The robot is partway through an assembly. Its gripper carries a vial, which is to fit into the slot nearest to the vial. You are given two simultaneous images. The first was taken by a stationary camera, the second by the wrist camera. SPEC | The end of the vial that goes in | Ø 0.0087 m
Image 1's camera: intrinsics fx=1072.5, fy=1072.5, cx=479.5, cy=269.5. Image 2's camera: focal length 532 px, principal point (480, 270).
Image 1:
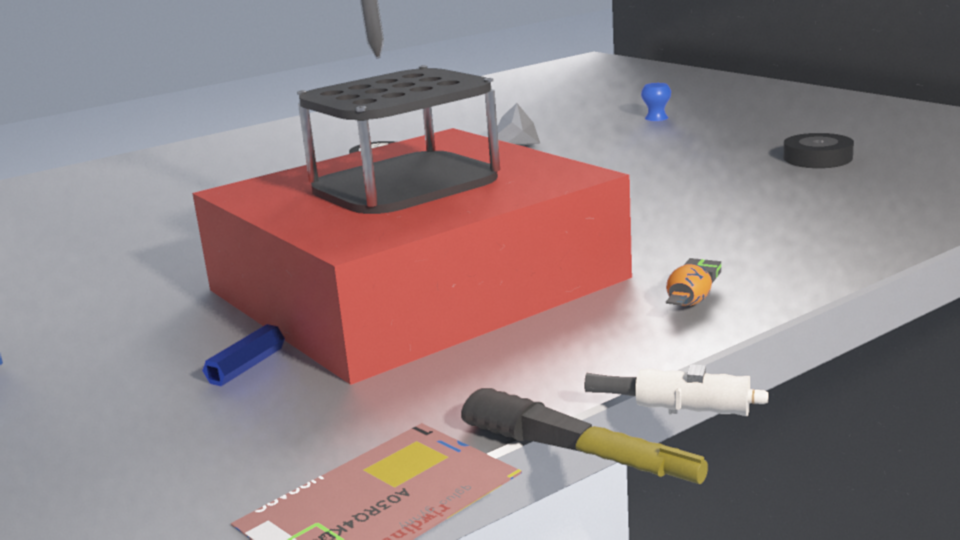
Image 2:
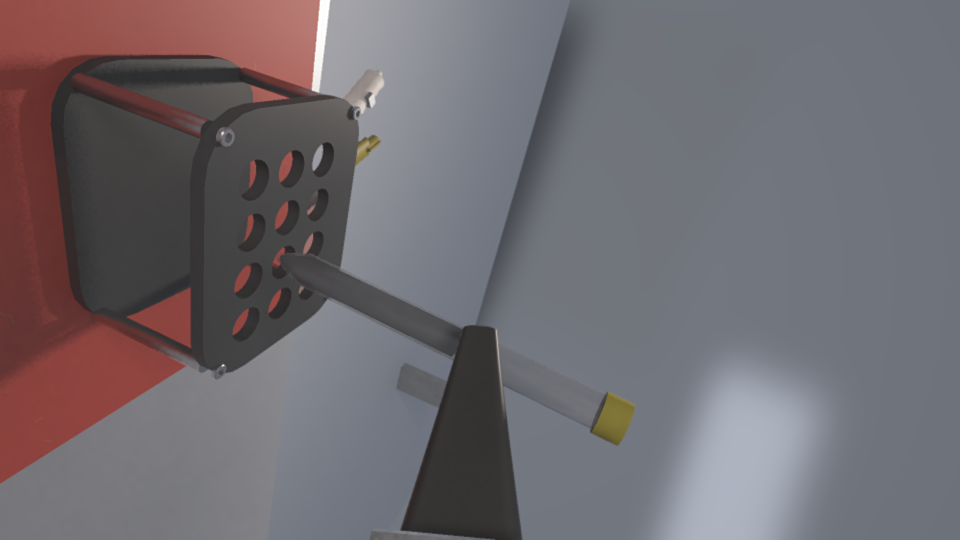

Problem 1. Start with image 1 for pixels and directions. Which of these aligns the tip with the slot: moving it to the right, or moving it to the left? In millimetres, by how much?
3.0 mm right
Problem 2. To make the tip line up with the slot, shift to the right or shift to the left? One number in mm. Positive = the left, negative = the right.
-3.0
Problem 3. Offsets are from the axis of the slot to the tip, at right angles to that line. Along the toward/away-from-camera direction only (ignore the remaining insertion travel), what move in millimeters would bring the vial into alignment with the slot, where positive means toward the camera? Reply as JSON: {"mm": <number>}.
{"mm": 1.4}
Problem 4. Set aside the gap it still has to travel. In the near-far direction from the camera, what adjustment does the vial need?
Move it nearer the camera.
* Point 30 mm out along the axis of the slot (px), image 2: (344, 271)
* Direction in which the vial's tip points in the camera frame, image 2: [-0.89, -0.40, 0.20]
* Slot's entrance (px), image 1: (386, 81)
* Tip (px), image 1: (378, 58)
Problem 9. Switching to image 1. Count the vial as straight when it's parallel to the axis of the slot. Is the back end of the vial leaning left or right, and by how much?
Left, 3°
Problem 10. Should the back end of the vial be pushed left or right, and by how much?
Right, 3°
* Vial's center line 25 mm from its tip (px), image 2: (357, 294)
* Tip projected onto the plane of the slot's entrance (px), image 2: (244, 242)
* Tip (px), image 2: (279, 256)
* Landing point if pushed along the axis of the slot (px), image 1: (380, 81)
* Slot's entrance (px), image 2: (251, 232)
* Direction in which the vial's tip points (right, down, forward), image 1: [0.13, 0.92, 0.37]
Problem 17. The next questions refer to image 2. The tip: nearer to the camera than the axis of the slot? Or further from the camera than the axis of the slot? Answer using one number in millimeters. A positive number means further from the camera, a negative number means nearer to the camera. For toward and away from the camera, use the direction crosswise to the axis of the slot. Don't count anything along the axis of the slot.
-1.2
